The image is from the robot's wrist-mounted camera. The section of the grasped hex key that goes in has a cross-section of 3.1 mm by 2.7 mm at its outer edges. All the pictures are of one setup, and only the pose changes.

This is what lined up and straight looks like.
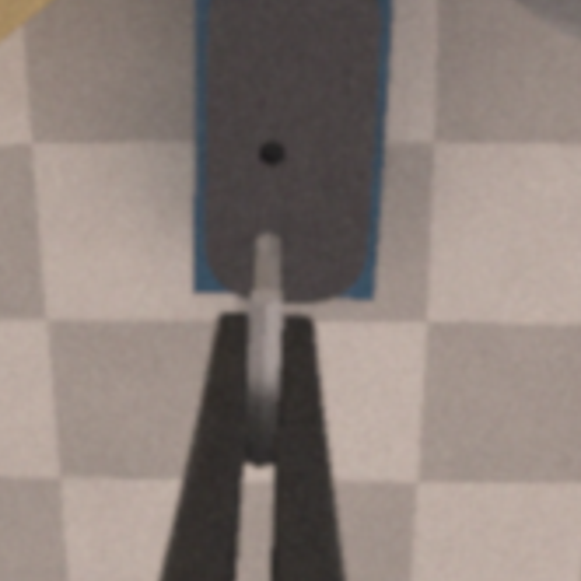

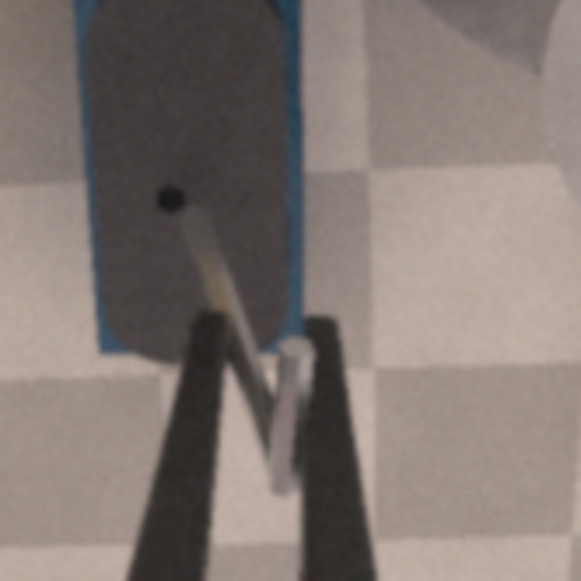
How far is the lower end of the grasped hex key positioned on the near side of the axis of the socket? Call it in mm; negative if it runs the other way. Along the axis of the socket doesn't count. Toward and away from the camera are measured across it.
-0.2
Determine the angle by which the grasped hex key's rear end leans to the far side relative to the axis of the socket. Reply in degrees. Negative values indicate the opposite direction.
7.2
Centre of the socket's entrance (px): (170, 199)
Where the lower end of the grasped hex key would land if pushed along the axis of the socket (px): (194, 204)

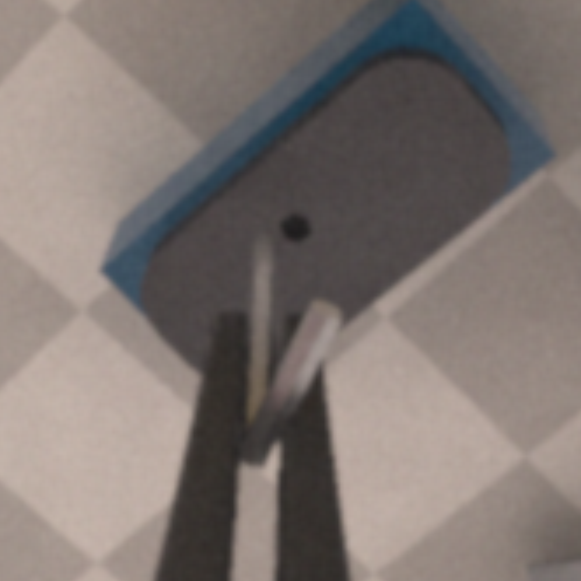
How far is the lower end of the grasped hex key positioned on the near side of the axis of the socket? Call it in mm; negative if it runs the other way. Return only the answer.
-0.3
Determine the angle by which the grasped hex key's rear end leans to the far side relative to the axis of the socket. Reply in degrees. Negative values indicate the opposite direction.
2.8
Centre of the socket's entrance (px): (295, 228)
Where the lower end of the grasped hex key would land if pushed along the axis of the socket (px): (269, 226)

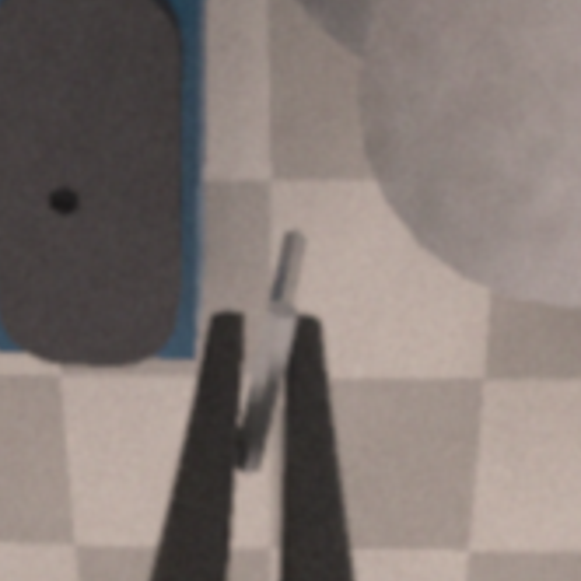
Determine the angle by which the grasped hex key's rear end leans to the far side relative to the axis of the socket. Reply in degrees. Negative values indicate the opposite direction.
2.0
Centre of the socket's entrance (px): (64, 201)
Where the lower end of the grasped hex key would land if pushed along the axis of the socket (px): (294, 229)

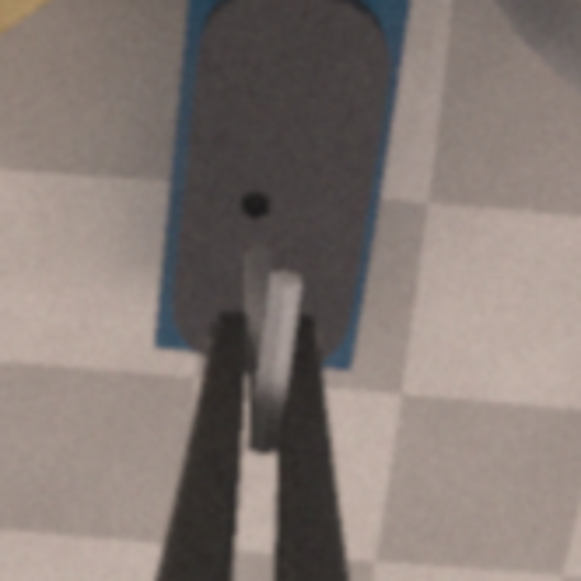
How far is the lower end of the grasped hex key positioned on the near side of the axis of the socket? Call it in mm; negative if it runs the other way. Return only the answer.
-2.9
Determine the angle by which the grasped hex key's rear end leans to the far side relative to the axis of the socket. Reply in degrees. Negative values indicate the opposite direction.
-3.0
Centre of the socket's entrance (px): (255, 204)
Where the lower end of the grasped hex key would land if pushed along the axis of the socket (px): (259, 227)

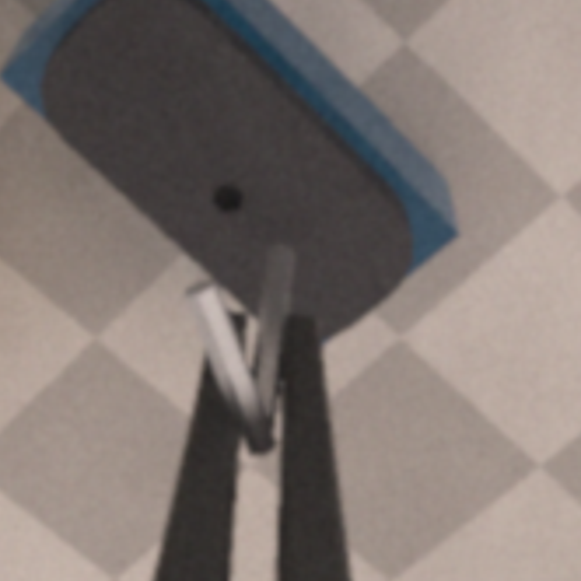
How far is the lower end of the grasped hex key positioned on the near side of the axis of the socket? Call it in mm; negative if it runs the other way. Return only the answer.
-5.2
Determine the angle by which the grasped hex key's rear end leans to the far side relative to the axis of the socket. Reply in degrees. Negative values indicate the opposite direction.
-2.9
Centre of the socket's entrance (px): (228, 198)
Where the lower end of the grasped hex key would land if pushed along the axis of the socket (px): (281, 243)

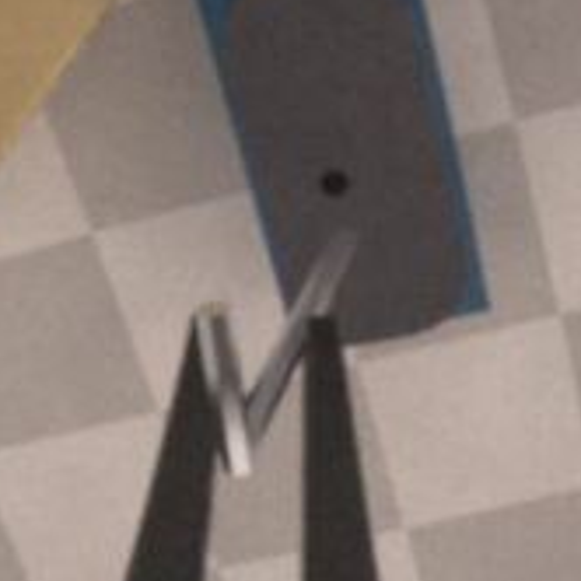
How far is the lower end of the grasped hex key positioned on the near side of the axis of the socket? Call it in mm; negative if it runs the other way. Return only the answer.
-3.2
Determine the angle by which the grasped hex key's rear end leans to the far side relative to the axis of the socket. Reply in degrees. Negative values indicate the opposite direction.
2.1
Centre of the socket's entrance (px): (333, 183)
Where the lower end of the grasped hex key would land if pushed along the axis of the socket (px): (342, 207)

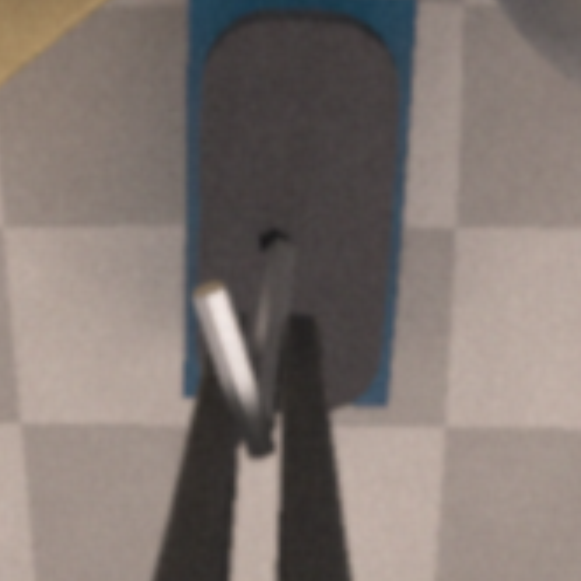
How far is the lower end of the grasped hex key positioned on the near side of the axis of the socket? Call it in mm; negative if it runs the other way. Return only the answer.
-0.9
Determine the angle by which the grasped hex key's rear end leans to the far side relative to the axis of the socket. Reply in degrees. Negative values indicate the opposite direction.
0.0
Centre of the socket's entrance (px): (273, 243)
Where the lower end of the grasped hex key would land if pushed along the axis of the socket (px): (281, 250)
